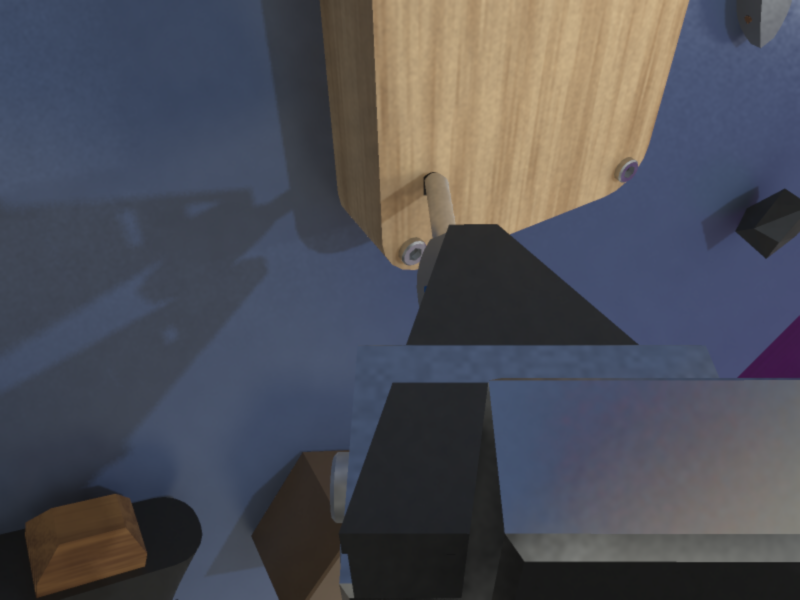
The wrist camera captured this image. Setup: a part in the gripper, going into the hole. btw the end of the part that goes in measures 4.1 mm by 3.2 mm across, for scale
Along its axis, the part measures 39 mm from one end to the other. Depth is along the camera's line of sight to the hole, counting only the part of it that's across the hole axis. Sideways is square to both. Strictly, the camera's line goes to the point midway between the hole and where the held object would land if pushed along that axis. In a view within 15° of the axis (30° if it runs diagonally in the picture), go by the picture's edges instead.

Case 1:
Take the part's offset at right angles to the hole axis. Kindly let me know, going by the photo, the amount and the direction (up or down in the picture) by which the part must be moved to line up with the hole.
Down, 1.0 mm
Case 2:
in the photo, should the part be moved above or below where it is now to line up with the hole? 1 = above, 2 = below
2
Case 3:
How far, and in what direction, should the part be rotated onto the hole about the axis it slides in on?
28 degrees clockwise
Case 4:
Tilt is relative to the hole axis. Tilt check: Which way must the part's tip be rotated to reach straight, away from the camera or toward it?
The tip must be rotated 14° toward the camera.
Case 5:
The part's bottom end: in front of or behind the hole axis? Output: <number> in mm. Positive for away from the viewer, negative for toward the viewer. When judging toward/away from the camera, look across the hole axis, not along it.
-0.5
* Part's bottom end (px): x=434, y=179
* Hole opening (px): x=430, y=183
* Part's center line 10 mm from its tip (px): x=441, y=221
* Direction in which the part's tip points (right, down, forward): [-0.07, -0.74, 0.67]
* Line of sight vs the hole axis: 46°
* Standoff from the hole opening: 0.7 mm
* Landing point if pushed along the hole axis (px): x=432, y=177
